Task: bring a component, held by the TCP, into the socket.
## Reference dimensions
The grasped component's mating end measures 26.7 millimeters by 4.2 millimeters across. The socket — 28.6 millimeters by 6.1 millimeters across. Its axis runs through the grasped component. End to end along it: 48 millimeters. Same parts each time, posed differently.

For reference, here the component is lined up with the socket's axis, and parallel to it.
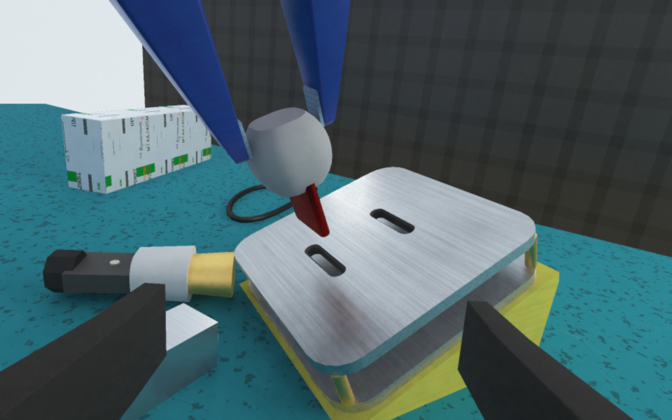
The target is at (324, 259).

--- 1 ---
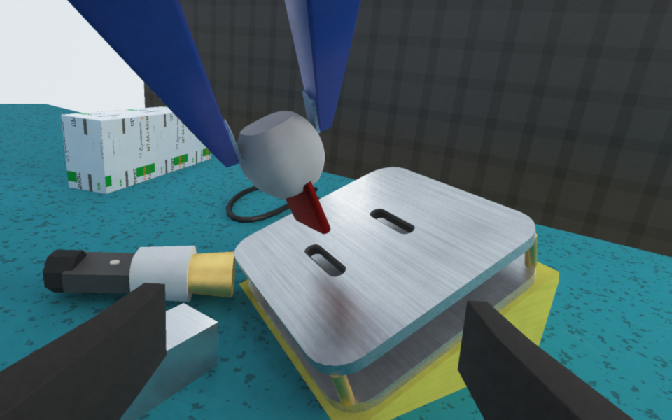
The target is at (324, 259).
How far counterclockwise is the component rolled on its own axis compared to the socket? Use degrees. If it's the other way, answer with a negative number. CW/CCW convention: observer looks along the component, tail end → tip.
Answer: 6

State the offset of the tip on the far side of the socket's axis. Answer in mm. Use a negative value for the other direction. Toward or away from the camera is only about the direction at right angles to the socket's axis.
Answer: 2.5

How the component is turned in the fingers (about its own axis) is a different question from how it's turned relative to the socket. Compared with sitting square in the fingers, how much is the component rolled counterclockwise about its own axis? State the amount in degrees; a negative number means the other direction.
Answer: 14

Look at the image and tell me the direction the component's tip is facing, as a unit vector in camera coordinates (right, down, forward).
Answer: [0.33, 0.81, 0.48]

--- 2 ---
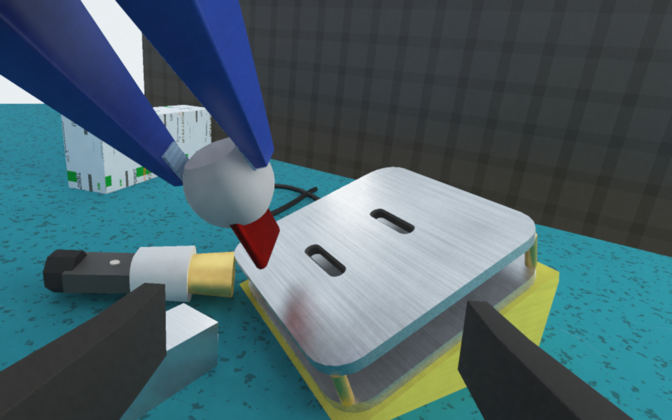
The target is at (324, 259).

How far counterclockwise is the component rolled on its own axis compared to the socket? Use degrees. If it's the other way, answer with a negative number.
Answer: -40

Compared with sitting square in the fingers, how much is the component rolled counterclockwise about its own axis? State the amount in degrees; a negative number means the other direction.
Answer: 6

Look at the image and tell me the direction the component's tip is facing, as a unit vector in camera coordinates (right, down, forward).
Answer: [0.34, 0.77, 0.53]

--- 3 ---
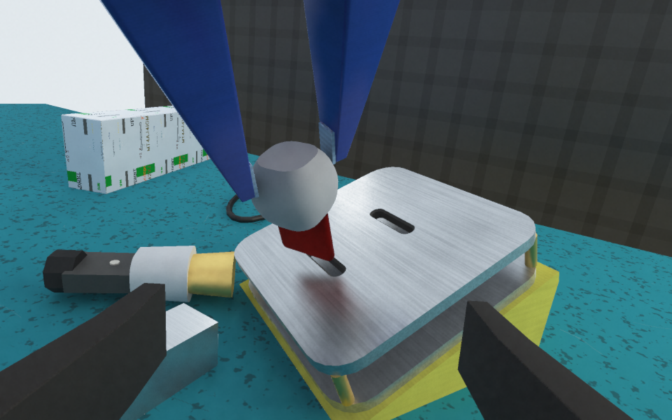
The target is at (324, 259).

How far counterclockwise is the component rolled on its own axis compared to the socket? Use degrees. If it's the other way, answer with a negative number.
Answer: 27

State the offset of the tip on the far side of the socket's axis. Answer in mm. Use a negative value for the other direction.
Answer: -0.8

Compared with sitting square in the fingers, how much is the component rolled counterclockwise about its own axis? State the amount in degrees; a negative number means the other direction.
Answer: 27

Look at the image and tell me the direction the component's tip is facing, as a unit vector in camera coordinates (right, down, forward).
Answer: [0.11, 0.79, 0.61]

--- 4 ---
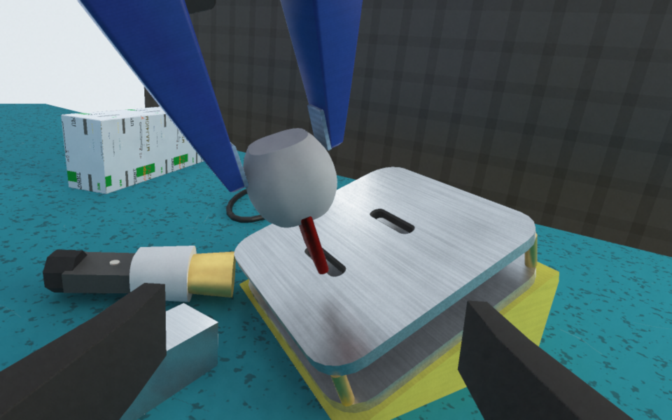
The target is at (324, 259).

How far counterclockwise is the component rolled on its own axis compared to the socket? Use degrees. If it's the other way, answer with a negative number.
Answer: -14

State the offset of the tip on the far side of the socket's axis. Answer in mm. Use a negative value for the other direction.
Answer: -19.8

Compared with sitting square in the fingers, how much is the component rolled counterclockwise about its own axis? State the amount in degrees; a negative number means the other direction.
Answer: -14

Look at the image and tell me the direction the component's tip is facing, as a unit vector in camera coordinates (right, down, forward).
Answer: [0.25, 0.85, 0.46]
